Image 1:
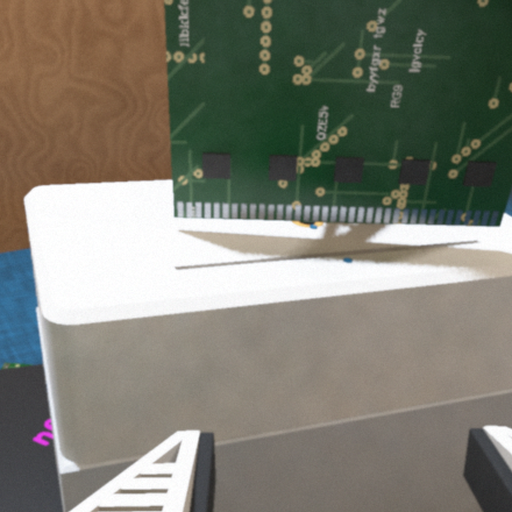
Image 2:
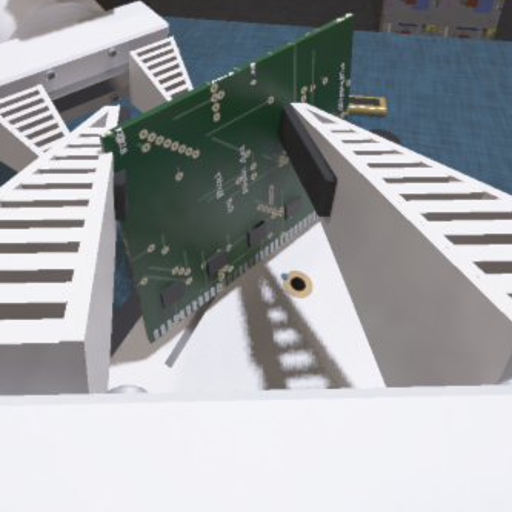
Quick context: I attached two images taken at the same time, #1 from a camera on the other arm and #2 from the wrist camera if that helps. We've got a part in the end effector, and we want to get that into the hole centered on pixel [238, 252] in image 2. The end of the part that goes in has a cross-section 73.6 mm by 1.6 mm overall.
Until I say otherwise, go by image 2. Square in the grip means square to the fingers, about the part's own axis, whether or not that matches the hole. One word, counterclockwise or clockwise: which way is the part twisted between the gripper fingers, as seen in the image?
counterclockwise
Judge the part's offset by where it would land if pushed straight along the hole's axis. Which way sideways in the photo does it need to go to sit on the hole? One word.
left
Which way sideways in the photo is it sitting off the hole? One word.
right
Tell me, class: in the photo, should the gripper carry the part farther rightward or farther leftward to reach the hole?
It should carry it farther leftward.
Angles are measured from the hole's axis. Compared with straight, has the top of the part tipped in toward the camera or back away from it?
It has tipped 4 degrees back away from the camera.
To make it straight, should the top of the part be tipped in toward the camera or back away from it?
It should be tipped 4 degrees in toward the camera.
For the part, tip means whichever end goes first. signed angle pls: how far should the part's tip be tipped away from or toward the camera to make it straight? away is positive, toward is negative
+4°
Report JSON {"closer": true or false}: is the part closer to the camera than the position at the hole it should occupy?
{"closer": true}
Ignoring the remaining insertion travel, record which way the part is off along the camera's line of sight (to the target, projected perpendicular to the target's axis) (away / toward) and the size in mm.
Toward, 5.4 mm
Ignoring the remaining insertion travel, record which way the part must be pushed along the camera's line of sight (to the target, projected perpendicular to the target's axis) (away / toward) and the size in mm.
Away, 5.4 mm
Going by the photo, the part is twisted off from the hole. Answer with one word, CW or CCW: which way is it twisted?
CW
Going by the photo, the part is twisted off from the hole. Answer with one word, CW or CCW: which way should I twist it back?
CCW
